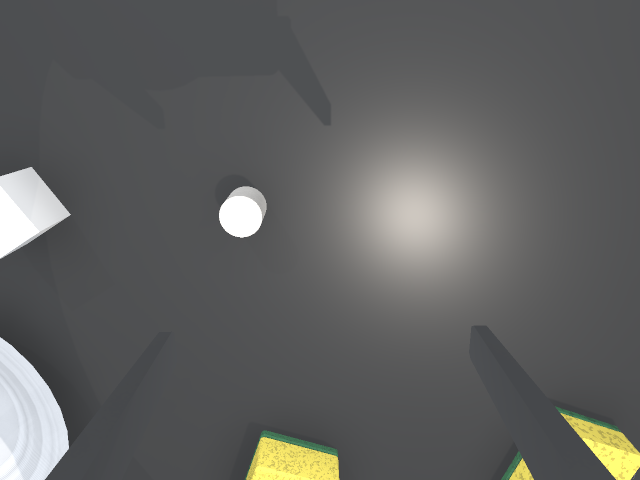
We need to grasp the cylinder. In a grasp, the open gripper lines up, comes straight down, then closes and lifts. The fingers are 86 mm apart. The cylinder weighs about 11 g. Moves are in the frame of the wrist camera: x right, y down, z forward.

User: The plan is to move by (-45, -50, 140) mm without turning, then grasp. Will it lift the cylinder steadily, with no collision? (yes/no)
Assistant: yes

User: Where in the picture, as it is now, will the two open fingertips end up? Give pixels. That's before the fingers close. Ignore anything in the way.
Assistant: (171, 207) and (318, 204)

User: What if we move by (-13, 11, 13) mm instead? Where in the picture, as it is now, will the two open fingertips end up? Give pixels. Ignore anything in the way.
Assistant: (145, 370) and (415, 365)

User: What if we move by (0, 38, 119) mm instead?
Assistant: (242, 366) and (400, 363)
